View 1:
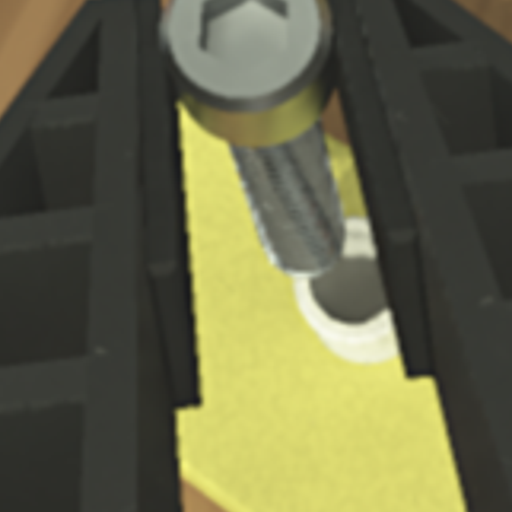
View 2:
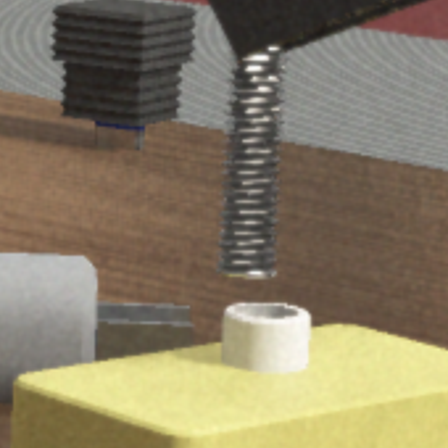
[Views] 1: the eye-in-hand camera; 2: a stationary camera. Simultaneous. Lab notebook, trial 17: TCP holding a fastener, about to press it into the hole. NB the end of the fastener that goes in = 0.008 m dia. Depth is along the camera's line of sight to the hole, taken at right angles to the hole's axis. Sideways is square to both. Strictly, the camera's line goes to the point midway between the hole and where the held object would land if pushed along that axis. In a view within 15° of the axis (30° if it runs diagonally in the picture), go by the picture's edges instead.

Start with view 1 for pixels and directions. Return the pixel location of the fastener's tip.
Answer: (303, 234)
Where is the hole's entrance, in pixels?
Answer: (352, 277)
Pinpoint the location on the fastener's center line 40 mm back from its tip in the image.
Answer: (246, 34)
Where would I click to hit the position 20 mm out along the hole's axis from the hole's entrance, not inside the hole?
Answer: (307, 200)
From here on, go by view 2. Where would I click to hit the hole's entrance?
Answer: (267, 311)
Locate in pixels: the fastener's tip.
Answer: (246, 274)
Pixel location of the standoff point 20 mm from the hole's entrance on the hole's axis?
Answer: (275, 156)
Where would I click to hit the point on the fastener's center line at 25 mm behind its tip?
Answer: (256, 77)
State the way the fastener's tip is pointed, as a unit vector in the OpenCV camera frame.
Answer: [-0.05, 1.00, 0.08]
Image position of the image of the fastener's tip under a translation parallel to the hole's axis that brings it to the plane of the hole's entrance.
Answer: (244, 314)
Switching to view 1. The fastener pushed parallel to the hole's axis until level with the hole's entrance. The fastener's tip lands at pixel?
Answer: (315, 253)
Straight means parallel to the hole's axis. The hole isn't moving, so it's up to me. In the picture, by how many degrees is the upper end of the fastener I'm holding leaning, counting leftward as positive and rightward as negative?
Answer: -5.9°
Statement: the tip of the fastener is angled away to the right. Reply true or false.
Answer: false
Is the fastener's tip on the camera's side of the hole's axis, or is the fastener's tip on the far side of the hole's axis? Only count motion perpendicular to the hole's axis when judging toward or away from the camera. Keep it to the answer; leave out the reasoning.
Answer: Far side
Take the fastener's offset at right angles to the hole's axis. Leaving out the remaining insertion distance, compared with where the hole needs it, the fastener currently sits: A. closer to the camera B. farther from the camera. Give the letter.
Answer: B
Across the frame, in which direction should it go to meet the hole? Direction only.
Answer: right
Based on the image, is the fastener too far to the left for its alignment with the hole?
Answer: Yes
